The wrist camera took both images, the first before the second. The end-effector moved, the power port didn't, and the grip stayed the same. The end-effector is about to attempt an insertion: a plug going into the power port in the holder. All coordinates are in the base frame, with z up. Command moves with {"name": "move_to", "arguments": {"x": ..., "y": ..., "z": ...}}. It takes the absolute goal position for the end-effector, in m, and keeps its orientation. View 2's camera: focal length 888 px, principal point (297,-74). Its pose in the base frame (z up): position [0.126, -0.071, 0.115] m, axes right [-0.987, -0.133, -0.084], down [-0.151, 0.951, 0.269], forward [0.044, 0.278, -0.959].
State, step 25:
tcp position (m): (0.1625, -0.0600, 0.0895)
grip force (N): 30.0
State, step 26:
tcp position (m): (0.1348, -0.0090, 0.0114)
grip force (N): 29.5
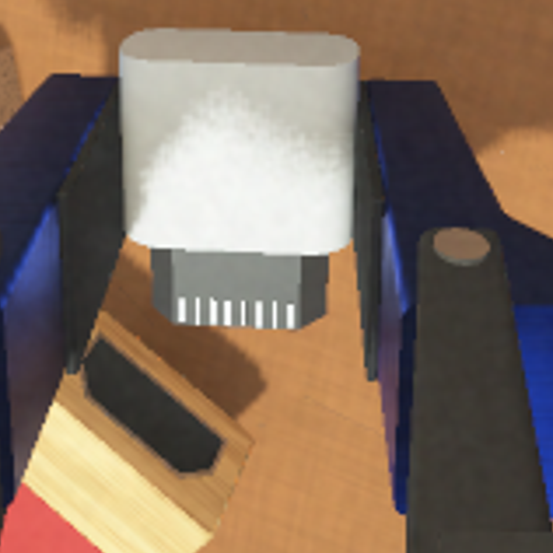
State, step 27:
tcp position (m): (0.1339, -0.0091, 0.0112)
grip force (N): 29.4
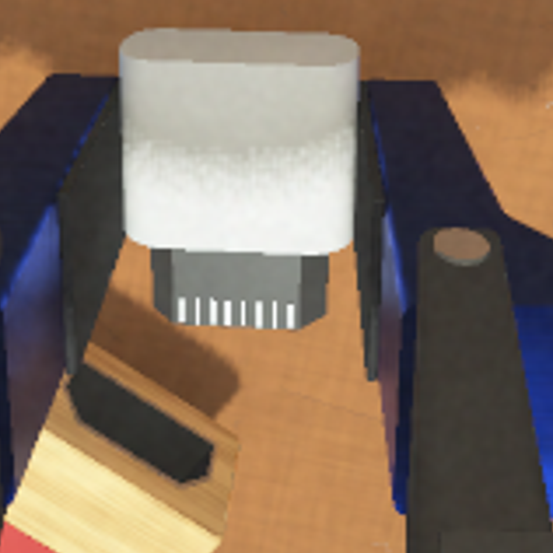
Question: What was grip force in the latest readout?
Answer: 29.4 N
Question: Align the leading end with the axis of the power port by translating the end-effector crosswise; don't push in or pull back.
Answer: {"name": "move_to", "arguments": {"x": 0.1339, "y": -0.0091, "z": 0.0112}}
